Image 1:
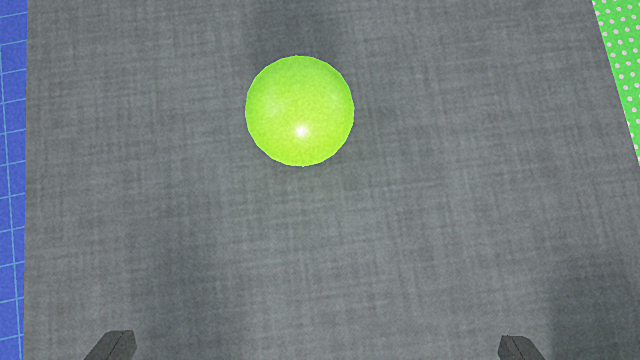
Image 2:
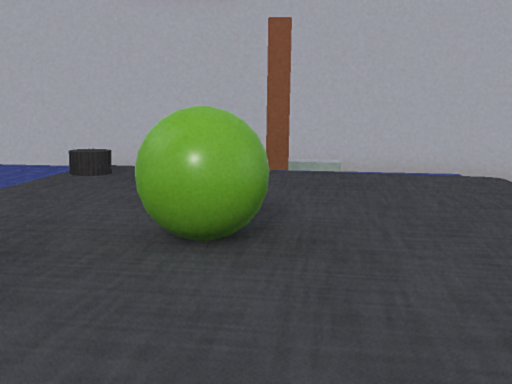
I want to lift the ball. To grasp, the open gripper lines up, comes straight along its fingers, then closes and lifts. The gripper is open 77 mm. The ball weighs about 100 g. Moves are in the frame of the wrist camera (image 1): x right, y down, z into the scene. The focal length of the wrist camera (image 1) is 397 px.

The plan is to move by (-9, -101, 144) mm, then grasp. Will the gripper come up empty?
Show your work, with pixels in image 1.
Open fingertips: (236, 61) and (370, 63)
Their height above the table: 64 mm
Way in: clear.
The fingers overlap it by 4 mm from their tips.
They meet a corner or a slope.
That's too steep for friction to hold.
Answer: Yes.

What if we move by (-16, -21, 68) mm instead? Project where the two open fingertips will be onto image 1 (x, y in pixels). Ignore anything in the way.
(178, 213) and (378, 216)

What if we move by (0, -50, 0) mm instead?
(136, 100) and (498, 105)

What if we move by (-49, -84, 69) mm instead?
(90, 50) and (290, 53)
